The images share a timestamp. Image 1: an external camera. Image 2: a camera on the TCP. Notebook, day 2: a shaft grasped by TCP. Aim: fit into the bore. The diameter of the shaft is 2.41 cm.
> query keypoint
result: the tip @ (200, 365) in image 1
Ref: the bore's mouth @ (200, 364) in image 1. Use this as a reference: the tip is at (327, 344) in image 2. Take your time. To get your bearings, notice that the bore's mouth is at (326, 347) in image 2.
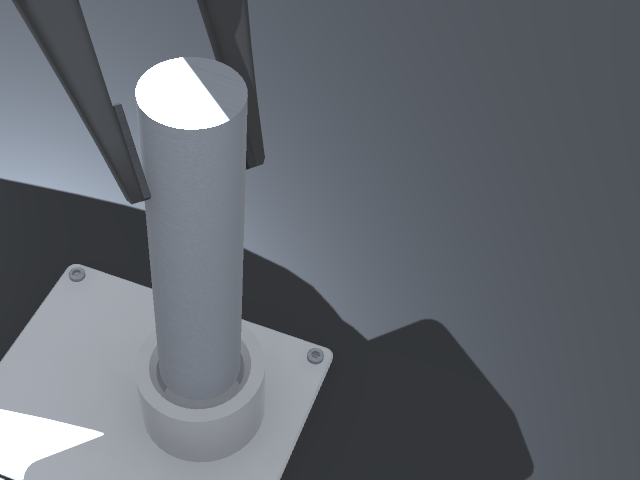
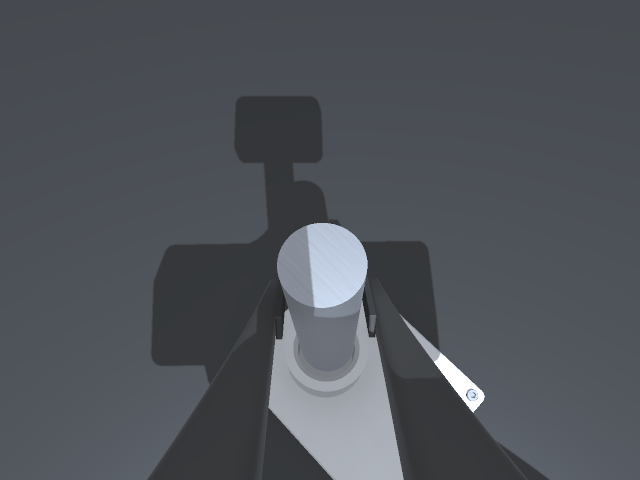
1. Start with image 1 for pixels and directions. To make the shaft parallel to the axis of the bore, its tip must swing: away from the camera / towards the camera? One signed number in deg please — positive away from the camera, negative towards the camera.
1

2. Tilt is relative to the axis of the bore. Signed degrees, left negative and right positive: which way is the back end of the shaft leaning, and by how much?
+2°

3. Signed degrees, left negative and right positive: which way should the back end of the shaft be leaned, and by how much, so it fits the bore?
-2°
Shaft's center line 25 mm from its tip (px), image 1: (198, 315)
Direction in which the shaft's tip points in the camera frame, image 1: [-0.08, 0.66, 0.75]
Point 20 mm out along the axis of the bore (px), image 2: (327, 338)
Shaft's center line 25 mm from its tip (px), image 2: (326, 332)
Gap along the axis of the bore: 1.5 mm
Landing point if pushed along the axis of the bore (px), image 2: (327, 345)
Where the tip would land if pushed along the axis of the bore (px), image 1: (200, 368)
